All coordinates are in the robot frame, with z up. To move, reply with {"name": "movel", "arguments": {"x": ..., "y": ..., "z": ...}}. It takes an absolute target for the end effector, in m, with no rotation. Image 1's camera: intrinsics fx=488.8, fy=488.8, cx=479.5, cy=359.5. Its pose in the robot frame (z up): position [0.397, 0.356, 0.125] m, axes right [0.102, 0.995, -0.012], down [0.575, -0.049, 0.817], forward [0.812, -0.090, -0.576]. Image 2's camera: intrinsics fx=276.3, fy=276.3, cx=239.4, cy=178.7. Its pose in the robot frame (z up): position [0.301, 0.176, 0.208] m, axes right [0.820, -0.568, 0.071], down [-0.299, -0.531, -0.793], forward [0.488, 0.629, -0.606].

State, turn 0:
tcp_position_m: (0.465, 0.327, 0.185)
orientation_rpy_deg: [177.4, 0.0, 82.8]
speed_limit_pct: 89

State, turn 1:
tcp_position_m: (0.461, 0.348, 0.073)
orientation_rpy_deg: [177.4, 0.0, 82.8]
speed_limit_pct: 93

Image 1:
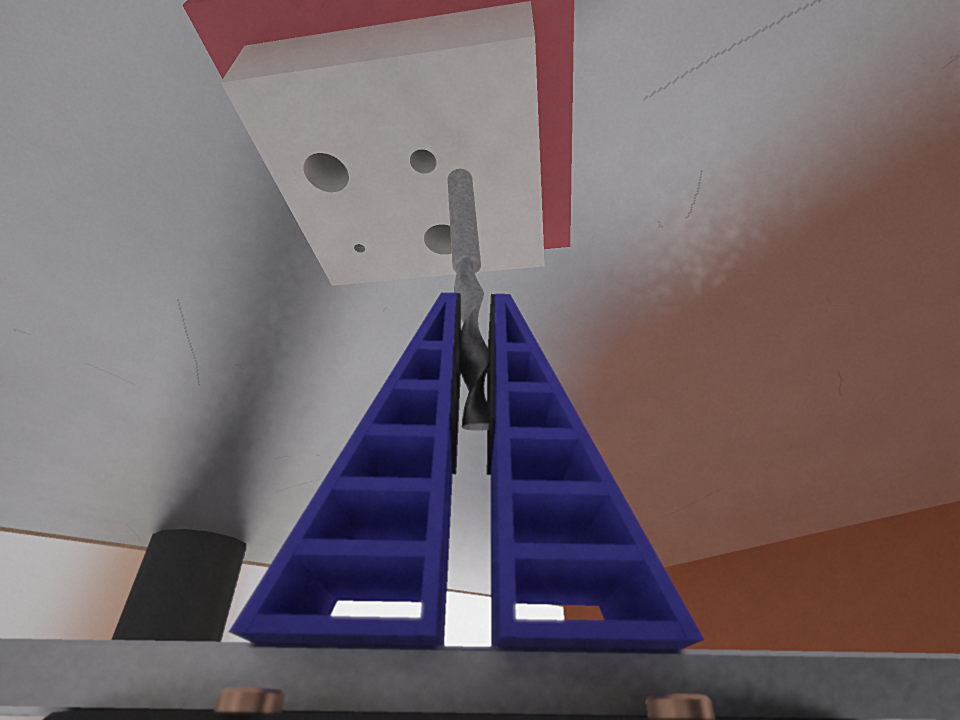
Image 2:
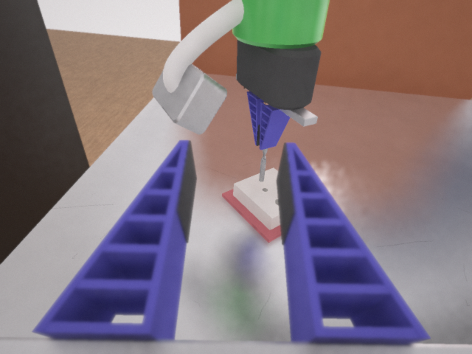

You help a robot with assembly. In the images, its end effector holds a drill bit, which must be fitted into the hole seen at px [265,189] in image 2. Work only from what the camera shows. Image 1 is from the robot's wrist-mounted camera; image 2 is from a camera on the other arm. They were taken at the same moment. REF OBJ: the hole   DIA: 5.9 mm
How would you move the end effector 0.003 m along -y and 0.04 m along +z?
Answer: {"name": "movel", "arguments": {"x": 0.461, "y": 0.345, "z": 0.113}}
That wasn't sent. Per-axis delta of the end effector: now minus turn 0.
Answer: (-0.004, 0.021, -0.112)
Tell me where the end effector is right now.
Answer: (0.461, 0.348, 0.073)
